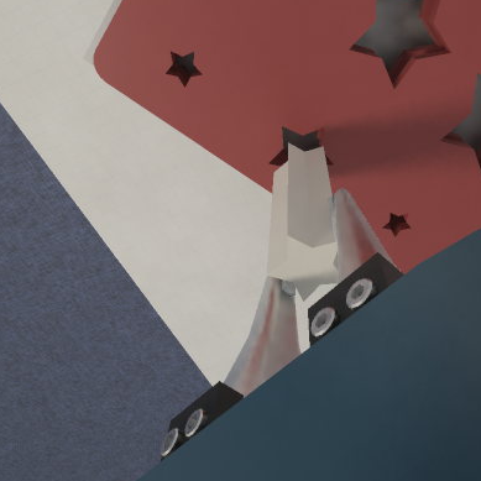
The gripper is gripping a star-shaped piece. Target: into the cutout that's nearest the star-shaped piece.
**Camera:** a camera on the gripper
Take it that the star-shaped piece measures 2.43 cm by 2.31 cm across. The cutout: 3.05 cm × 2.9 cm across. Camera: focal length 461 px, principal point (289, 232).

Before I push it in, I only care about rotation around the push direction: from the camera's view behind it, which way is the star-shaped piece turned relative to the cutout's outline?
Clockwise
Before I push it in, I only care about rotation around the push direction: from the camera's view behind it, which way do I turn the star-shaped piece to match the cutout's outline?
Counterclockwise
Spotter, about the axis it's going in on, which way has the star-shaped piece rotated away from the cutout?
Clockwise
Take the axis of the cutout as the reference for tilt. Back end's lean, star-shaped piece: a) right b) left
b
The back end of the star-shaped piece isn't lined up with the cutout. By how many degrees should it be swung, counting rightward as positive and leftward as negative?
+2°
